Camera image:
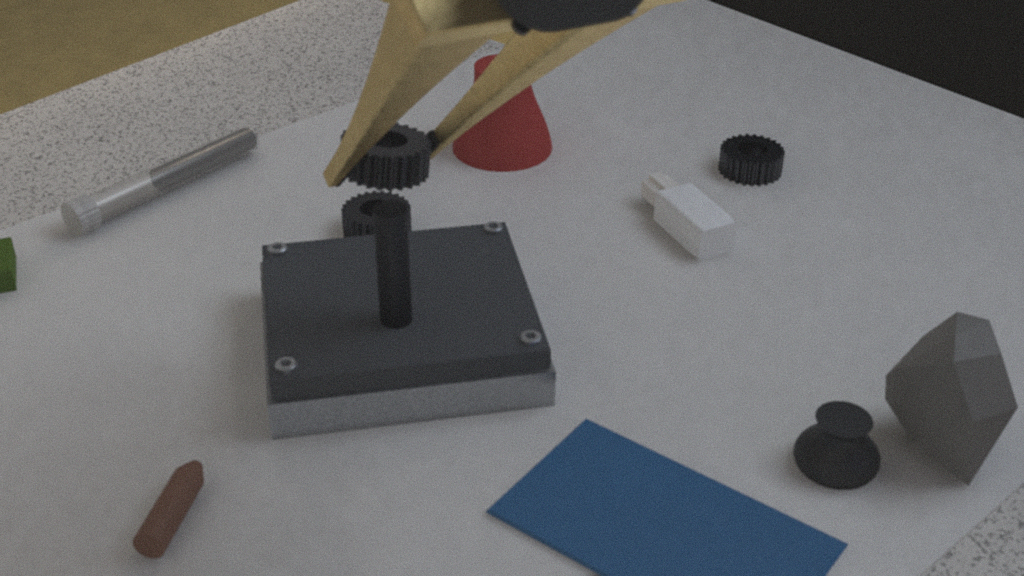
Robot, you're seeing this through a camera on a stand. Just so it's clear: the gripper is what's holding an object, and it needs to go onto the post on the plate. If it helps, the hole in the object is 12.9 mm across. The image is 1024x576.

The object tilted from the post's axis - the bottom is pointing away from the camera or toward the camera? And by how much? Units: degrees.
Toward, 4°

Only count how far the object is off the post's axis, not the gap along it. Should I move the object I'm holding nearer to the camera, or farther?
I should move it nearer.

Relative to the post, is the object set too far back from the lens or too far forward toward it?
Too far back from the lens, 1.6 mm.

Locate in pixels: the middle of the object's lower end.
(384, 171)

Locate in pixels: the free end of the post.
(389, 208)

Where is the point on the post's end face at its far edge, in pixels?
(389, 200)

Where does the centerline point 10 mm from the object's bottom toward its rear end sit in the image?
(386, 141)

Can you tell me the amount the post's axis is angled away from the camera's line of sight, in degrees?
59°

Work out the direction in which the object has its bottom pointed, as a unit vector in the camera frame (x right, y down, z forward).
[-0.11, 0.86, 0.49]

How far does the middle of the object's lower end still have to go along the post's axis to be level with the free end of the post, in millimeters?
12.3 mm

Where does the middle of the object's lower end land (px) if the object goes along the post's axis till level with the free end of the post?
(386, 206)
